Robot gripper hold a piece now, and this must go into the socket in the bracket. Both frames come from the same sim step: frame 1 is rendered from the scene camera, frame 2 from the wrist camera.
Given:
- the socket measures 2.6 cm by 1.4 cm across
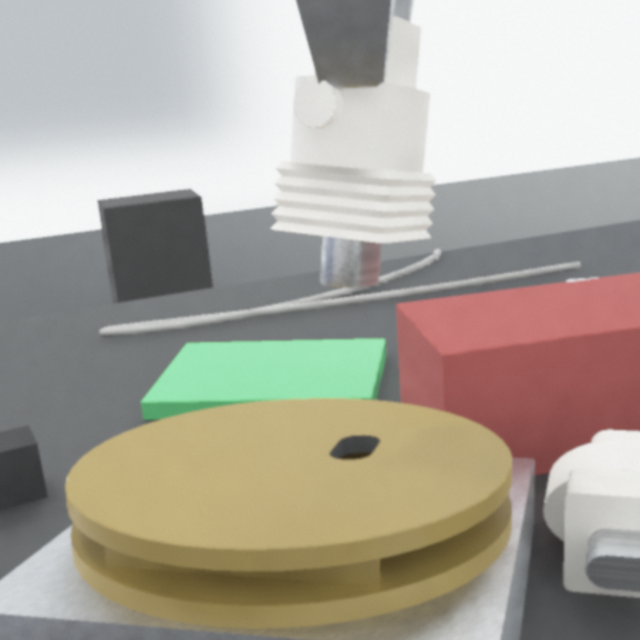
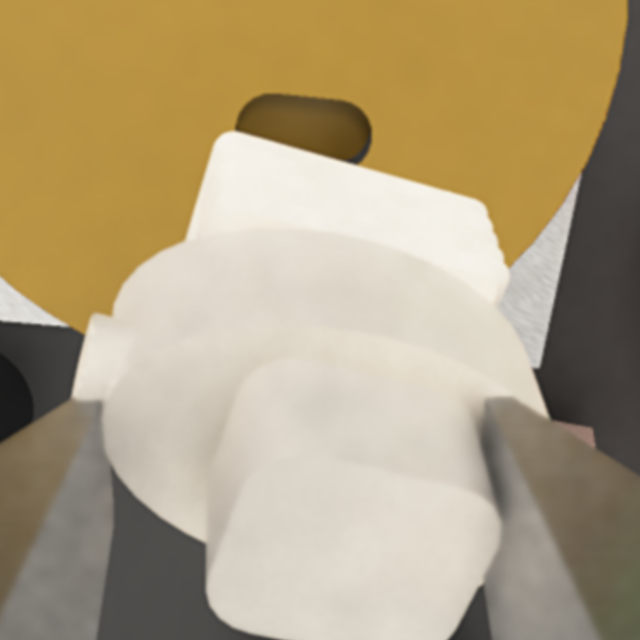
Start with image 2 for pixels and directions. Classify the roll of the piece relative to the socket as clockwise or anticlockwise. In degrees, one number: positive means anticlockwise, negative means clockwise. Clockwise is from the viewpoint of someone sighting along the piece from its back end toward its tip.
-12

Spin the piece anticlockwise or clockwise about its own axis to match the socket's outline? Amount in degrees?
Anticlockwise, 12°

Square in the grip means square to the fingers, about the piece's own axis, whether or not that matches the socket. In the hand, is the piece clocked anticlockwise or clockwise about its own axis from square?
Clockwise

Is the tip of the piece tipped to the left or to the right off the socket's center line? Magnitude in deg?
Left, 2°

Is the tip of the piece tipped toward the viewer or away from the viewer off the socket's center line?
Toward

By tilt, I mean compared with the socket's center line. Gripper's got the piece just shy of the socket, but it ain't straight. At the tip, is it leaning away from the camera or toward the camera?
Toward

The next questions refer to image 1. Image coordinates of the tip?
(349, 283)

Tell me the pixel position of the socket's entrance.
(355, 447)

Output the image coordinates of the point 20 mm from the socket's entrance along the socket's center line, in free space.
(353, 387)

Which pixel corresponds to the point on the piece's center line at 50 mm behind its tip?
(362, 119)

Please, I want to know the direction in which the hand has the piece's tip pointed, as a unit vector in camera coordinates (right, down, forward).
[-0.09, 0.98, 0.20]

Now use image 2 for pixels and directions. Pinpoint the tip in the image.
(309, 234)

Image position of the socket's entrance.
(303, 133)

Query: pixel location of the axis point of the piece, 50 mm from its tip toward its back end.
(333, 416)

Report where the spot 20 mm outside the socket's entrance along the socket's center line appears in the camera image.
(305, 166)

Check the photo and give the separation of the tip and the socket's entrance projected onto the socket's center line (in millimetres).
54 mm

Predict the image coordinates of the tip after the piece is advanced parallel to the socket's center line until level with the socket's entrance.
(303, 133)

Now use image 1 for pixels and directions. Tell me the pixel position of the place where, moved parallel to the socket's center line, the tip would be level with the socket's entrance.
(355, 447)
